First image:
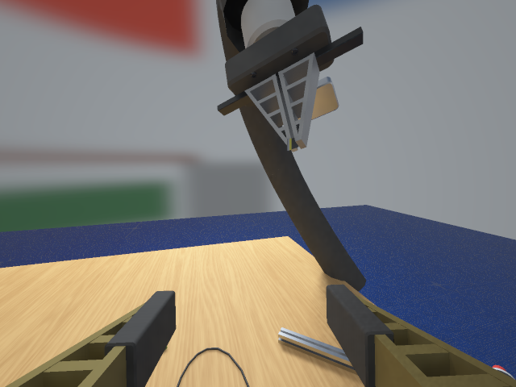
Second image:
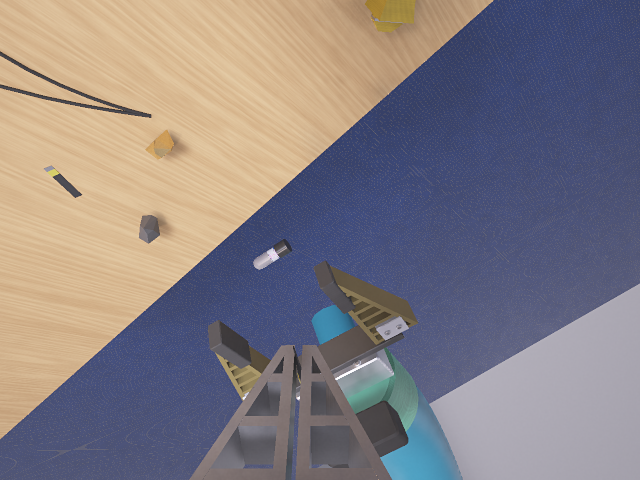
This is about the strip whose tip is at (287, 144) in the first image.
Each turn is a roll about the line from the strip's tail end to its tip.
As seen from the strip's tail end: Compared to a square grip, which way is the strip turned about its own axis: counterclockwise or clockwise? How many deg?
counterclockwise, 19.6°

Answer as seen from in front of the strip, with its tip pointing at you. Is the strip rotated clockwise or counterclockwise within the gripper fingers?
clockwise
